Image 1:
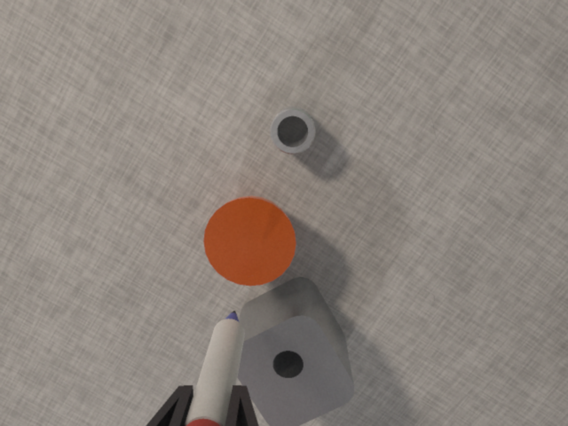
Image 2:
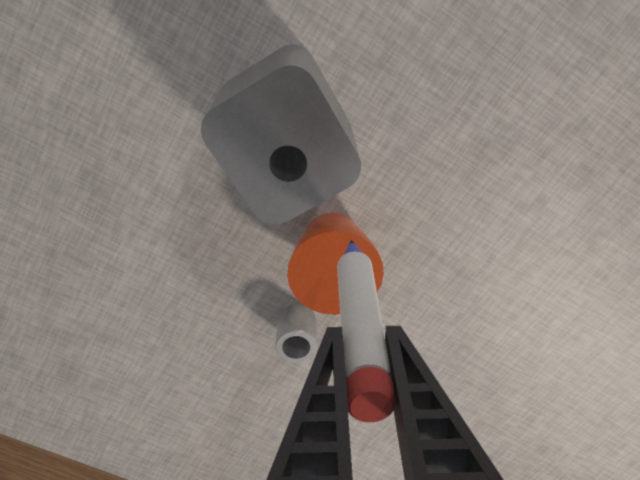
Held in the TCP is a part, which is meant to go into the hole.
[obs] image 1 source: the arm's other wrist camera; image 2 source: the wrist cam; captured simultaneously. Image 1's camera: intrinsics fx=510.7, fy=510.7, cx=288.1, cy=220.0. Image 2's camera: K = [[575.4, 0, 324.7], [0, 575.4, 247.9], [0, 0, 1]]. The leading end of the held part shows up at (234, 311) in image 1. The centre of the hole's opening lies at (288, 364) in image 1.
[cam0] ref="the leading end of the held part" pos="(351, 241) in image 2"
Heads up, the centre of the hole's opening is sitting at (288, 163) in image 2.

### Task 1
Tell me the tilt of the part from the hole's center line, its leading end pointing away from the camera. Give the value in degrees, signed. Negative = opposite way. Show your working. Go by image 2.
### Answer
If it were straight, the part would be seen about 28° from end-on
It's seen about 28° from end-on
Its tail end leans 28 - 28 = 0°
Answer: 0

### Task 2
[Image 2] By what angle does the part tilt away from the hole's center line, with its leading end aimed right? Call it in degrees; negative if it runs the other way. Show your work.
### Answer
Leading end at (351, 241)
50 mm back along its center line: (360, 318)
If it were straight, that would be at (364, 318)
The difference has a component of 3.4 px left
At about 3.36 px/mm, that's 3.4 / 3.36 = 1.0 mm
Its tail end leans asin(1.0 / 50) = 1° that way, so its leading end points right
Answer: 1

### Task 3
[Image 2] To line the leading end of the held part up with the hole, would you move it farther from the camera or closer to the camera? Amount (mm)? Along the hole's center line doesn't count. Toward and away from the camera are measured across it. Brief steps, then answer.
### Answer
Image 2: leading end at (351, 241), hole at (288, 163)
Image 1: leading end at (234, 311), hole at (288, 364)
Let g be the gap along the axis, d the offset away from image 2's camera, and s the offset to the right in image 2
s ≈ 21.3 mm
In image 2 it looks 26.9 mm out along the axis: 0.33 g + 0.93 d - 0.14 s = 26.9
In image 1 it looks -20.4 mm out along the axis: 0.51 g - 0.86 d + 0.07 s = -20.4
Solving: g = 7.0 mm, d = 29.6 mm
Answer: Closer, 29.6 mm
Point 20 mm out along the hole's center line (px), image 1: (287, 390)
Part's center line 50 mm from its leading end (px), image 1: (218, 377)
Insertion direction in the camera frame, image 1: [0.02, -0.26, 0.97]
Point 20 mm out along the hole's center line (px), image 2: (286, 184)
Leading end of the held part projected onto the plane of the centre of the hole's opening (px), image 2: (350, 233)
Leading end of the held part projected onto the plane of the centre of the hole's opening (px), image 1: (236, 304)
